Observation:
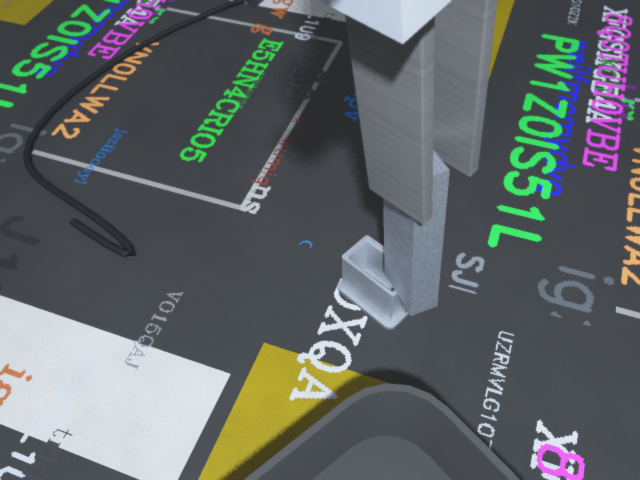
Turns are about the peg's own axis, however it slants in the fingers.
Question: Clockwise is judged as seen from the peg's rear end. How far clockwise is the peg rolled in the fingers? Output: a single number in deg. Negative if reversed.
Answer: 24
